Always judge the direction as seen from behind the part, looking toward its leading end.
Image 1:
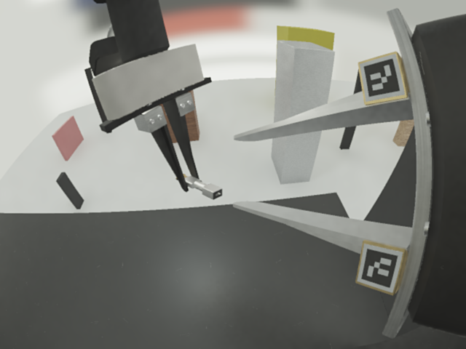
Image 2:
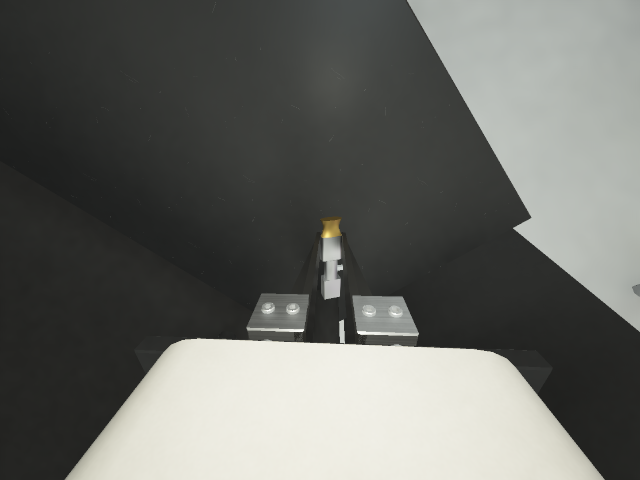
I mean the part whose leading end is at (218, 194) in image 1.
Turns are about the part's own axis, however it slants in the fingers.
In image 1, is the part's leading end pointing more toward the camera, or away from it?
toward

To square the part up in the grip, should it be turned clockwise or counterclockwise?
clockwise
